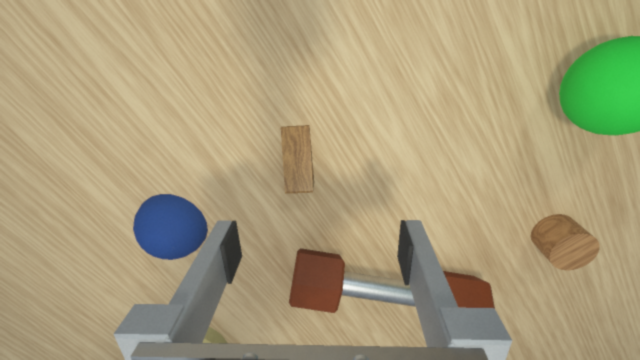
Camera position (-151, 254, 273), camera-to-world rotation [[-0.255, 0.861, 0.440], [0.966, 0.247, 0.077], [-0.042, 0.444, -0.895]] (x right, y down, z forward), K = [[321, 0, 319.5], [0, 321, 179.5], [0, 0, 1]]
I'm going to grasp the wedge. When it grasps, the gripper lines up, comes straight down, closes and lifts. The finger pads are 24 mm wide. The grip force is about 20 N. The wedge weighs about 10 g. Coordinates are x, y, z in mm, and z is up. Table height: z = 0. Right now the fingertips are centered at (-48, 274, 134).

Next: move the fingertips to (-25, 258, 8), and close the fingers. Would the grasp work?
Yes.

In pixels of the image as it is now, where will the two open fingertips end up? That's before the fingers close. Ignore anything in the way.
(255, 170) and (347, 169)

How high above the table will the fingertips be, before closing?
8 mm
